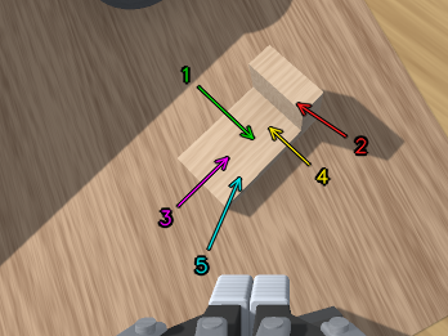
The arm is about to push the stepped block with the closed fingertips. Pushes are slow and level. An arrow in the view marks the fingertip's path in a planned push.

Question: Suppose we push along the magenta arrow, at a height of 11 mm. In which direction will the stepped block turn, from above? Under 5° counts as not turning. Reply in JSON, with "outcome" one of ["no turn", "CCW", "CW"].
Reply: {"outcome": "no turn"}
